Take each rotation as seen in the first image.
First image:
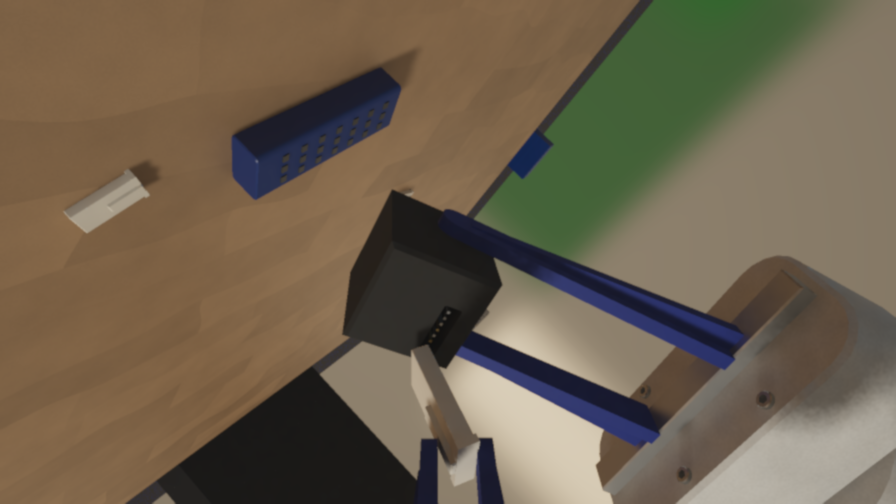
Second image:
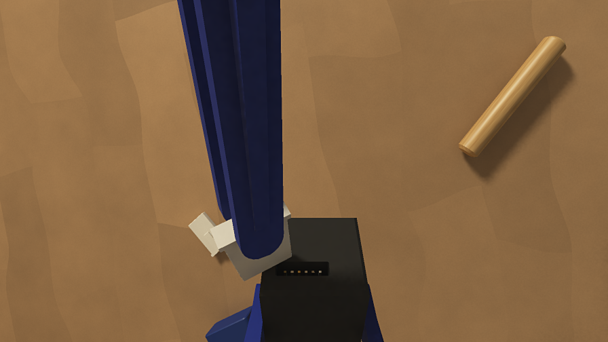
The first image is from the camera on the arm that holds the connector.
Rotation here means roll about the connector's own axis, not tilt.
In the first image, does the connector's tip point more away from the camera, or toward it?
away
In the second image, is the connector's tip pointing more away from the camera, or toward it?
away
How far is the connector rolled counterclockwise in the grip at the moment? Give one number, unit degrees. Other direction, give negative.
-3
